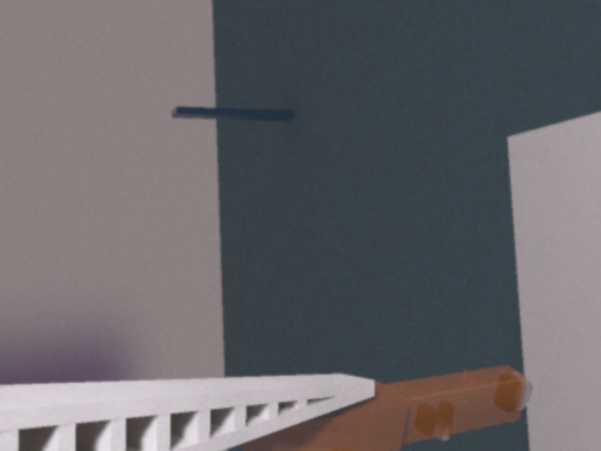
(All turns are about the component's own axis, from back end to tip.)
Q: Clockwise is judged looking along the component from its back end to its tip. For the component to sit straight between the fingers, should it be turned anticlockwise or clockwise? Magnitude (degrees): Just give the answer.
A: anticlockwise, 14°
